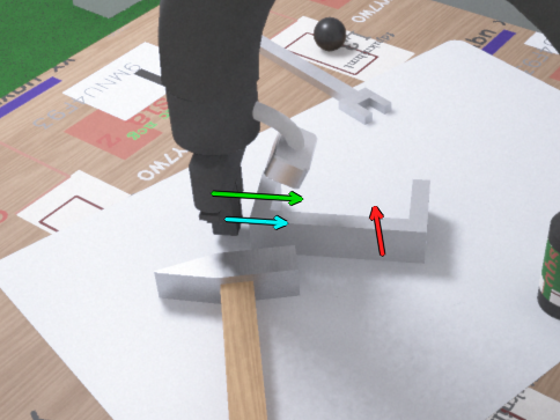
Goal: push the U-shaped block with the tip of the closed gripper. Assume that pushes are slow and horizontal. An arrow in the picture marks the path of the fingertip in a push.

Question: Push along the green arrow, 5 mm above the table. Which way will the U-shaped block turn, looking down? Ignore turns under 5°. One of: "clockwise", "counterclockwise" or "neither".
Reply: clockwise
